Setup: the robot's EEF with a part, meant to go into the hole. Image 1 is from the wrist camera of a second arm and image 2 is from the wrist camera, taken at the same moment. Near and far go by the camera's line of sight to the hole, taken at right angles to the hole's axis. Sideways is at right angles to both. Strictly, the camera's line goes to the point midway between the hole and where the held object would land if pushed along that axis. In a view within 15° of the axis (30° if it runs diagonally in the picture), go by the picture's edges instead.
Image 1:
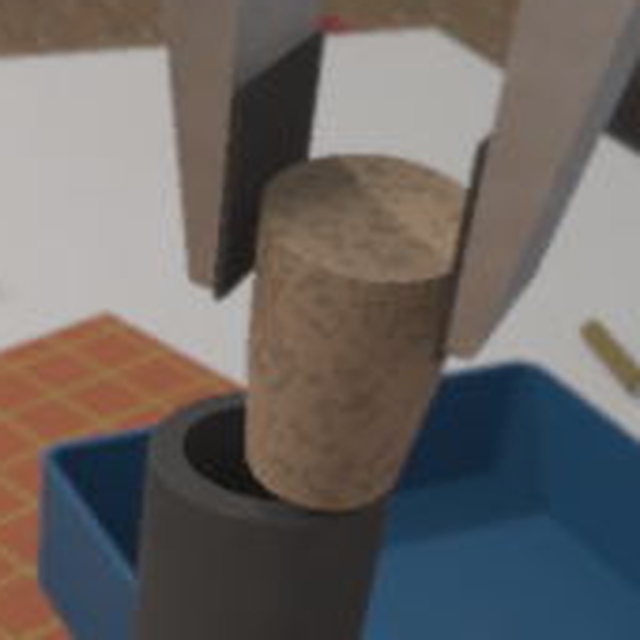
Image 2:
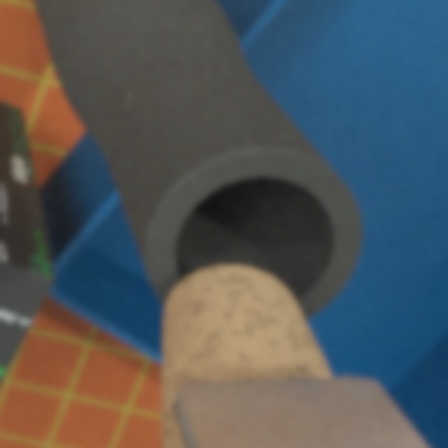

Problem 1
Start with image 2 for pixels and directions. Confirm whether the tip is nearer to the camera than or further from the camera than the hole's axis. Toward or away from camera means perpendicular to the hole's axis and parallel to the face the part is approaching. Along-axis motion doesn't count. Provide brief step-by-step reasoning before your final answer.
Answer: Image 2: tip at (230,318), hole at (254,248)
Image 1: tip at (322,457), hole at (272,451)
Let g be the gap along the axis, d the offset away from image 2's camera, and s the offset to the right in image 2
s ≈ -6.1 mm
In image 2 it looks 5.2 mm out along the axis: 0.64 g + 0.76 d + 0.03 s = 5.2
In image 1 it looks 4.8 mm across the axis (right is positive): 0.99 d - 0.11 s = 4.8
Solving: g = 3.5 mm, d = 4.2 mm
=> Further
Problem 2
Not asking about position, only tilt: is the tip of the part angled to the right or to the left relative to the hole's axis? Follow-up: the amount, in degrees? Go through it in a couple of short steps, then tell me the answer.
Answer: Tip at (230,318)
10 mm back along its center line: (247,393)
If it were straight, that would be at (263,387)
The difference has a component of 17.3 px to the left
At about 9.87 px/mm, that's 17.3 / 9.87 = 1.8 mm
Its tail end leans asin(1.8 / 10) = 10° that way, so its tip points to the right
=> Right, 10°
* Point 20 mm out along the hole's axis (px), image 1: (300,268)
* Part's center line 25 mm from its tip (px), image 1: (369,236)
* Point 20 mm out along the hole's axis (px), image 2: (333,384)
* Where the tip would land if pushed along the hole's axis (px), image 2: (220,297)
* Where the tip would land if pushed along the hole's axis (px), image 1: (316,486)
